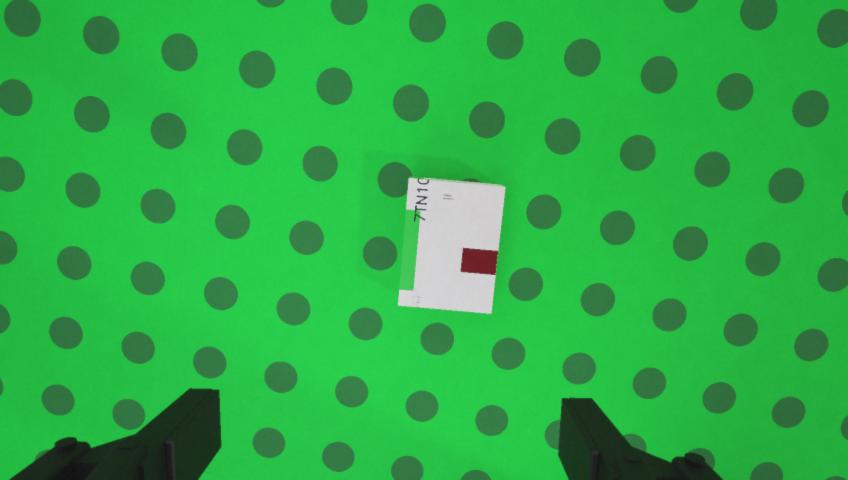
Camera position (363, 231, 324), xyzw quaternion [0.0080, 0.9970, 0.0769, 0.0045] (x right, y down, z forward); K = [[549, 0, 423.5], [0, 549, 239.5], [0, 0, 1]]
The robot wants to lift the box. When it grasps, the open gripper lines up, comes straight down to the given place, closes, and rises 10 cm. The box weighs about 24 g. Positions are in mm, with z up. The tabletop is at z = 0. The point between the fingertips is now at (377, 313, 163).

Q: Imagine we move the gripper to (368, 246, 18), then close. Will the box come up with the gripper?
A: Yes

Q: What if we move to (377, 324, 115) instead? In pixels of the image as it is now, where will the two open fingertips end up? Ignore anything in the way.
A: (267, 386) and (530, 392)

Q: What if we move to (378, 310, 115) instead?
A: (262, 353) and (527, 359)

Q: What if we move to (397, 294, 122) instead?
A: (204, 319) and (481, 326)

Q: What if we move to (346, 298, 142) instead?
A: (328, 345) and (634, 353)

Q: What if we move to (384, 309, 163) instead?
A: (198, 405) and (537, 413)

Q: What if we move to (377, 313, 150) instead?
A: (235, 399) and (550, 407)

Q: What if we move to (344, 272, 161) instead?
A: (318, 285) and (667, 293)
